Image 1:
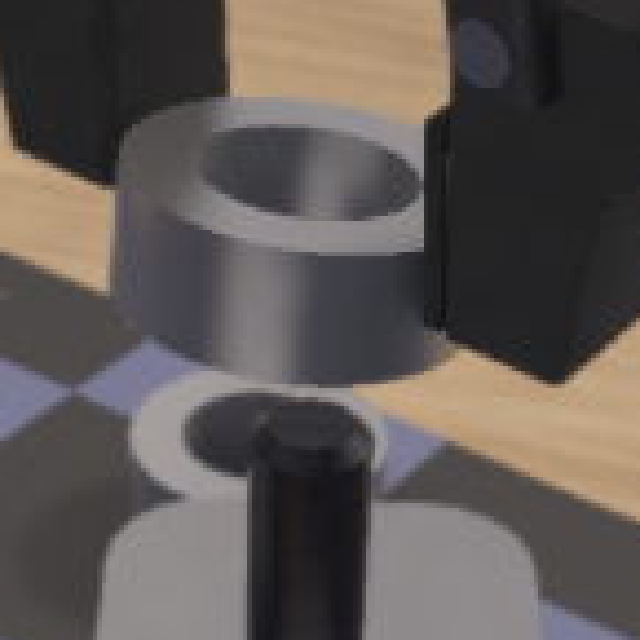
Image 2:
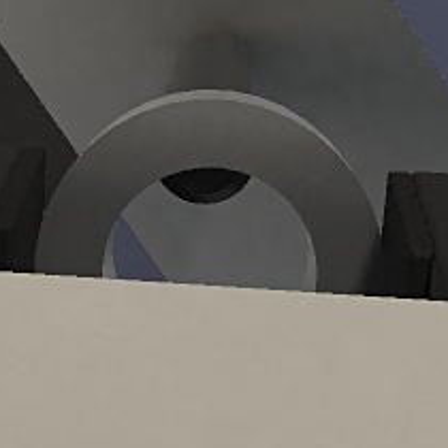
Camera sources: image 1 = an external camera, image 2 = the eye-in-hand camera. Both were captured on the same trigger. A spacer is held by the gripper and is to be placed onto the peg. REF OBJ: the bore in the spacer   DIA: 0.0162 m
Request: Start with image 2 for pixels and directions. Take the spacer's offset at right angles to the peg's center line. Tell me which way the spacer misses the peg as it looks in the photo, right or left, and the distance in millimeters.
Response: Right, 1.2 millimeters
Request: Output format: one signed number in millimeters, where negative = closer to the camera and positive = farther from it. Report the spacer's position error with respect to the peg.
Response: 4.4
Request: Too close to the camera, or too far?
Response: Too far.
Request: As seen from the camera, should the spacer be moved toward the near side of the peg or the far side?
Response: near
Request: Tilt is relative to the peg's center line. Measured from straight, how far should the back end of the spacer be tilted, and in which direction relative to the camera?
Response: 8°, away from the camera
